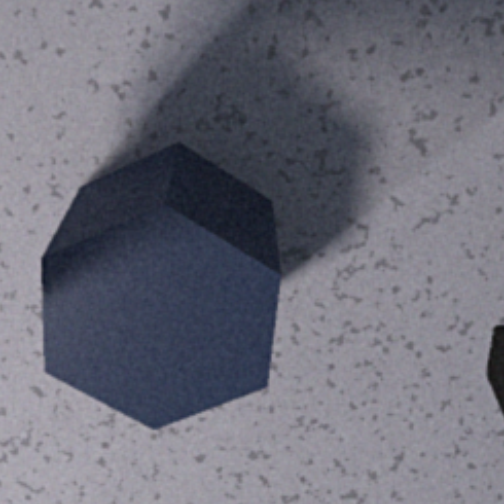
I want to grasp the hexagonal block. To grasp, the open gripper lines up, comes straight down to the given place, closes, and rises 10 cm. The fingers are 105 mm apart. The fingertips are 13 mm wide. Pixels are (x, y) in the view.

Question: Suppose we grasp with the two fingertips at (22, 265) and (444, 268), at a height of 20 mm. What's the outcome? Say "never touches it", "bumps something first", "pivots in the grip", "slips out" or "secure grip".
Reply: secure grip
